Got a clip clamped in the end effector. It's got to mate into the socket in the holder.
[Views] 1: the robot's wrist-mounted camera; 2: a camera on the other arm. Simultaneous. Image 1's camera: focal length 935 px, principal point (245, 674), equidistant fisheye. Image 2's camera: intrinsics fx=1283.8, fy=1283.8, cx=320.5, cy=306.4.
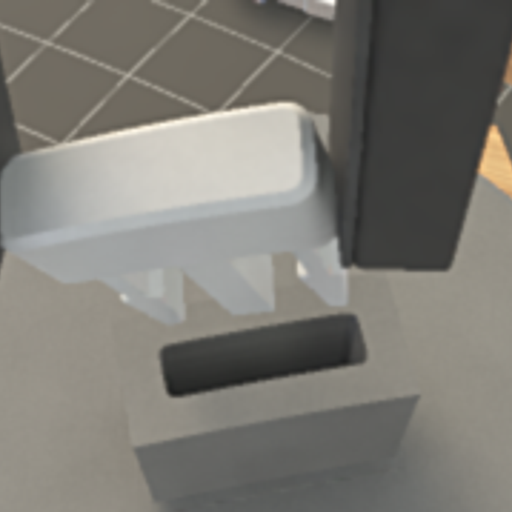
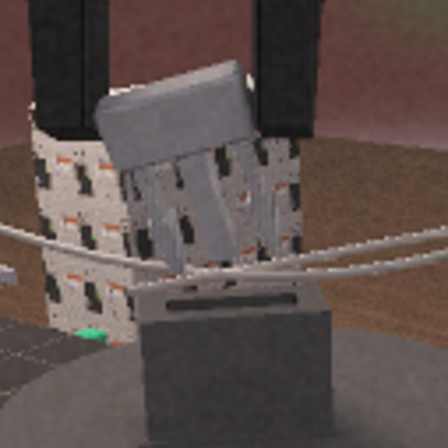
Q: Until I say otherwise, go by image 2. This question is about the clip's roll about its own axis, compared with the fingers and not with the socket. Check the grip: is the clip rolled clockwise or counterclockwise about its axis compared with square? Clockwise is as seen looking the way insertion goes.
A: Counterclockwise
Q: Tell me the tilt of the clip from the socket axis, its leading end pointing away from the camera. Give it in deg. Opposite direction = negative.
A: 10.5
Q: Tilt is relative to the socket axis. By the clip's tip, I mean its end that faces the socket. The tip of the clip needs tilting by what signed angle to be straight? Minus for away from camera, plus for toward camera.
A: +10.5°
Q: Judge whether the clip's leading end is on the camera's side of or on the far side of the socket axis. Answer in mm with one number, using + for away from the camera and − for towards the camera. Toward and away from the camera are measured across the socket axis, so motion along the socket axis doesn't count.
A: 5.5
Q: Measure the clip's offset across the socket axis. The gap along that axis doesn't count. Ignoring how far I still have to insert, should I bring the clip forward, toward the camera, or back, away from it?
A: I should bring it forward.
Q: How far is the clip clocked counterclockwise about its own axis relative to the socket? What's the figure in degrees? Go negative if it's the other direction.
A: -10.7
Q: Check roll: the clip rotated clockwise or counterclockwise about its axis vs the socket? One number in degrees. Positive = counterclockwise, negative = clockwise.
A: -10.7
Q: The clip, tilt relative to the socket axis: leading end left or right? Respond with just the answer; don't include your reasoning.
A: Right
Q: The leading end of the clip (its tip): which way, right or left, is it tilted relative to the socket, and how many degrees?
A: Right, 16.1°
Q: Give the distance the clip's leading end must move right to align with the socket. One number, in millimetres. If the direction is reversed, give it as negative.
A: 0.5
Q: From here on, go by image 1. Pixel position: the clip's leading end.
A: (253, 286)
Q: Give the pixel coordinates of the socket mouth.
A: (263, 353)
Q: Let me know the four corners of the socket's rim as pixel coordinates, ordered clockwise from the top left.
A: (156, 346), (356, 310), (370, 363), (167, 400)
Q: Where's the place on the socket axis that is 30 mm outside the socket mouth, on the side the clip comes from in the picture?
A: (264, 236)
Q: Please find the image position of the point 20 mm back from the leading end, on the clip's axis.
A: (206, 237)
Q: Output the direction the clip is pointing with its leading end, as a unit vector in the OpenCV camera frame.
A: [0.26, -0.12, 0.96]
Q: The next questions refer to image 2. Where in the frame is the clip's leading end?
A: (228, 253)
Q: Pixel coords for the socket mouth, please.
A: (232, 302)
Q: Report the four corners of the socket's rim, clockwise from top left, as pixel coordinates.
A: (165, 300), (295, 292), (300, 304), (166, 312)
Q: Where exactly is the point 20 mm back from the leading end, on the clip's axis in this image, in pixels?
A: (197, 171)
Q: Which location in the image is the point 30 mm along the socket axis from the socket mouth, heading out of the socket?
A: (226, 163)
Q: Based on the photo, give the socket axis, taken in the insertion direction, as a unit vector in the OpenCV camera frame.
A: [0.02, 0.95, 0.31]
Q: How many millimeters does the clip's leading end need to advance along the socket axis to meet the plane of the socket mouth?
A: 9.3 mm
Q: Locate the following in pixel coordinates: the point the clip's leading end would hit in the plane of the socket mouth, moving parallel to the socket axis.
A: (229, 295)
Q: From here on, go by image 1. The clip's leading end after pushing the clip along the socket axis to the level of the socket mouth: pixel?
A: (254, 319)
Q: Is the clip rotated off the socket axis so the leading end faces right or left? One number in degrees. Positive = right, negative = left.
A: 14.5
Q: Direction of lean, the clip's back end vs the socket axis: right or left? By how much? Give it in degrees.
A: Left, 14.5°
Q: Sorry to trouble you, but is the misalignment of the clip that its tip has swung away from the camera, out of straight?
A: Yes
